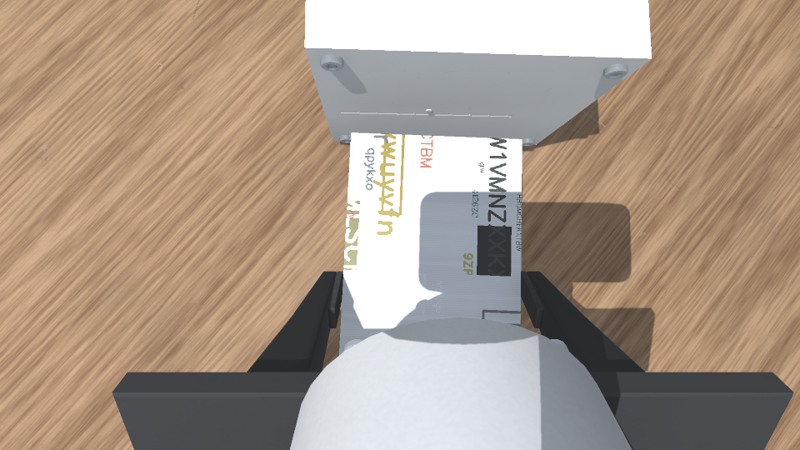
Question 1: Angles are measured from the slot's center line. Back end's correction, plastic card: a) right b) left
a
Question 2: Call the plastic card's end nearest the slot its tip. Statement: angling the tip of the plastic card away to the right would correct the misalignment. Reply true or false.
false
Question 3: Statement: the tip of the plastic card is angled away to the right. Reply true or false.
true
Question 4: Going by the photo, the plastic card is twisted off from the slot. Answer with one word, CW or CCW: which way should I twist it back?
CW
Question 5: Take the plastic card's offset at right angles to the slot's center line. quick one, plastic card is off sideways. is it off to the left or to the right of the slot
to the right
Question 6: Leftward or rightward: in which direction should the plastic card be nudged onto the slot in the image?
Leftward
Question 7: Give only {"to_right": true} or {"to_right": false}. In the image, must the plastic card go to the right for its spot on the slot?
{"to_right": false}
